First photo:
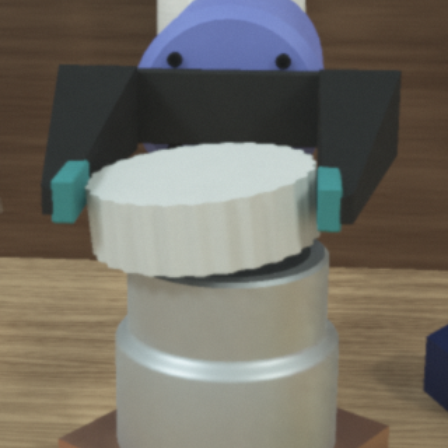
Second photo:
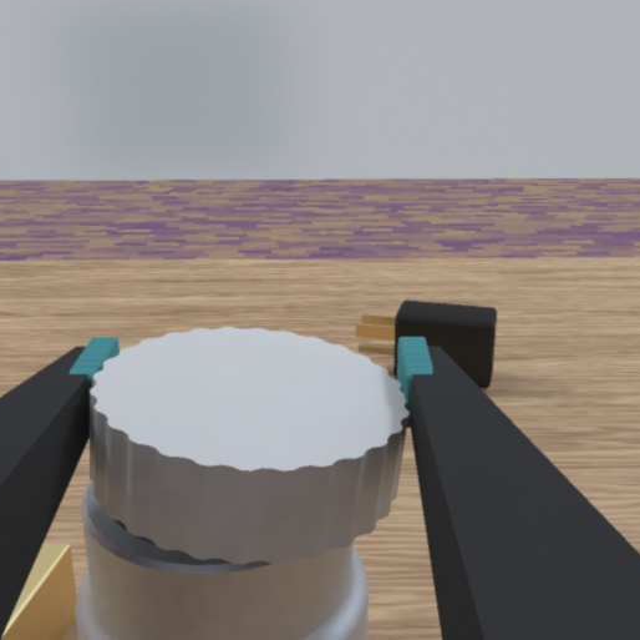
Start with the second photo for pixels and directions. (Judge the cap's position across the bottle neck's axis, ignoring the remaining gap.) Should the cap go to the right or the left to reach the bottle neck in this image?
The left
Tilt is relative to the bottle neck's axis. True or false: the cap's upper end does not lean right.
false
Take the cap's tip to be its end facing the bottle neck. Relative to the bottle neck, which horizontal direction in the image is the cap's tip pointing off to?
Left
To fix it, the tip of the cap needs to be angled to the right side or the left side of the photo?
It needs to be angled to the right side.
